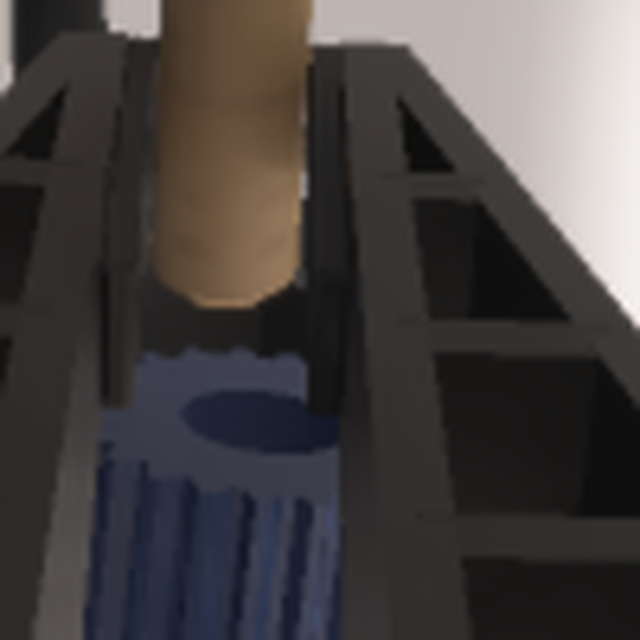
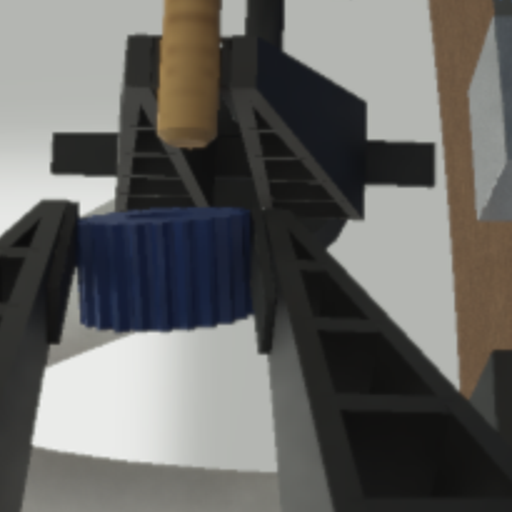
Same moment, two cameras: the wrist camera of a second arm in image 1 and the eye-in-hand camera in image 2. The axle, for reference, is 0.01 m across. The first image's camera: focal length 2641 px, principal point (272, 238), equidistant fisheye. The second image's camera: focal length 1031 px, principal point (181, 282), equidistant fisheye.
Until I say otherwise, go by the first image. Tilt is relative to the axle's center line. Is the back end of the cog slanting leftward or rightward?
It slants leftward.
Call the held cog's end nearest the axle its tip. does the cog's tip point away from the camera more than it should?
yes
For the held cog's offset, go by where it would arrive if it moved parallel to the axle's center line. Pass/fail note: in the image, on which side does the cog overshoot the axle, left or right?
Right
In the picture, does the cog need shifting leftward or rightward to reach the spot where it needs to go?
It needs shifting leftward.
